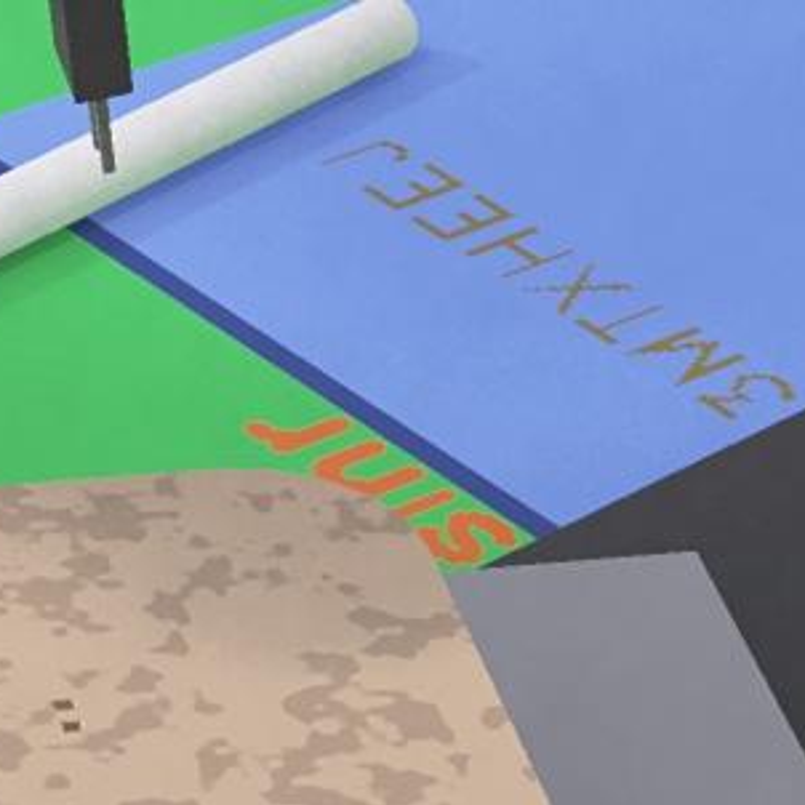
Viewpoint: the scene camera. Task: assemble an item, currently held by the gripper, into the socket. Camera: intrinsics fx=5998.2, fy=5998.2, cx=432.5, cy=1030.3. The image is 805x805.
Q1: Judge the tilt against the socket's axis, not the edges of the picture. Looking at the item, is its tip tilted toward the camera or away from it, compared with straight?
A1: away
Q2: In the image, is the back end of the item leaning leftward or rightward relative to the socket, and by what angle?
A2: Leftward, 7°
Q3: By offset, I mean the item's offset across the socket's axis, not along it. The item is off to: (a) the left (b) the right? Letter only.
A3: b
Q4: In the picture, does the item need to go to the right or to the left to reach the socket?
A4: It needs to go to the left.
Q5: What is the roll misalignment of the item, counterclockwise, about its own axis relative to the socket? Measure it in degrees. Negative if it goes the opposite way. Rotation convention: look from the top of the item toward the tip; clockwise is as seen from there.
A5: 0
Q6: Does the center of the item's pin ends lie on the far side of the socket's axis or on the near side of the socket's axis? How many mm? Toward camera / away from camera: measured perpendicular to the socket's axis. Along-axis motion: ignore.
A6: Near side, 2 mm
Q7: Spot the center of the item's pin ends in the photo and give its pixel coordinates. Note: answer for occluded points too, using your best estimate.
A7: (104, 157)
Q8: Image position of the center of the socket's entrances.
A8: (68, 714)
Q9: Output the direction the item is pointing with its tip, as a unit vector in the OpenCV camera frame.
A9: [0.06, 0.72, 0.70]
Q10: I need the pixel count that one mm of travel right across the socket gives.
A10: 15.5
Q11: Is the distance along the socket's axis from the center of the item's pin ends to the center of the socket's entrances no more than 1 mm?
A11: No
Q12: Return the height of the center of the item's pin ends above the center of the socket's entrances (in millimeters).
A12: 42 mm
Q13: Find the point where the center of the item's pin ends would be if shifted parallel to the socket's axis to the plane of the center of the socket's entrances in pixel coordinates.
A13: (81, 733)
